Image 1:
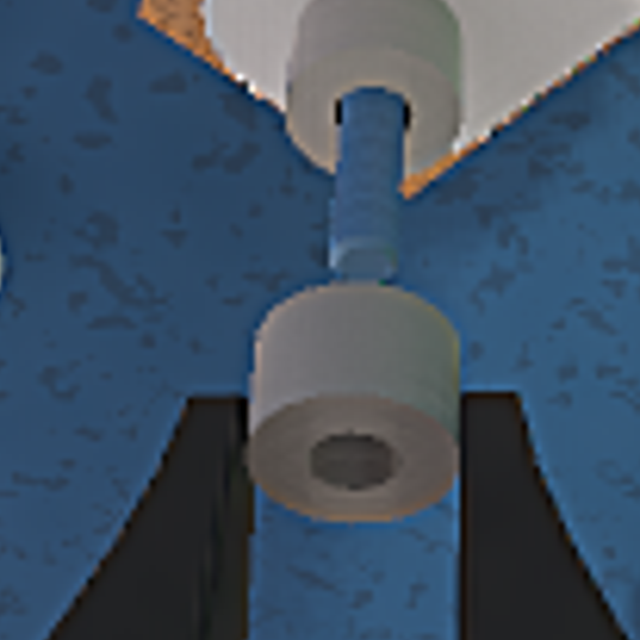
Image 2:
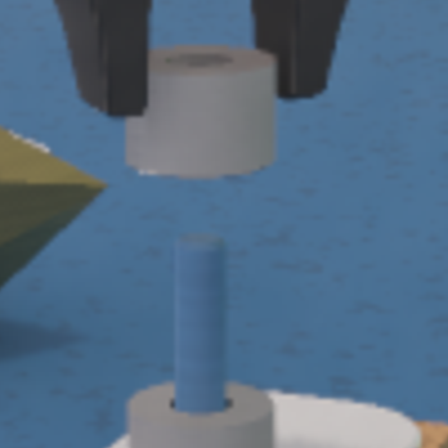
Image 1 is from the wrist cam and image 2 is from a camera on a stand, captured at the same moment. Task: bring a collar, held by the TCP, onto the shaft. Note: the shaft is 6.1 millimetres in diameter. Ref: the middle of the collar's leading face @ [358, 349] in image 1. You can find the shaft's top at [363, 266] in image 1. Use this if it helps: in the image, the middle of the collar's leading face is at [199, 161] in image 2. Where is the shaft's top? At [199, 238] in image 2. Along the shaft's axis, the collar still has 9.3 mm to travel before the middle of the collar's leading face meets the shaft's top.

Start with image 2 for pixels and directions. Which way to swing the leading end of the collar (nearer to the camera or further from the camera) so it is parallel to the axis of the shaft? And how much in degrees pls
0°
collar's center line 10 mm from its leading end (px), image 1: [353, 444]
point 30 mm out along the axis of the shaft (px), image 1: [348, 553]
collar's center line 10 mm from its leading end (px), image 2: [199, 75]
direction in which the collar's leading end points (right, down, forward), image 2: [0.02, 0.96, 0.27]
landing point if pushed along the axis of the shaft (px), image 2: [200, 239]
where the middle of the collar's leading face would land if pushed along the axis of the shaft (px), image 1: [362, 269]
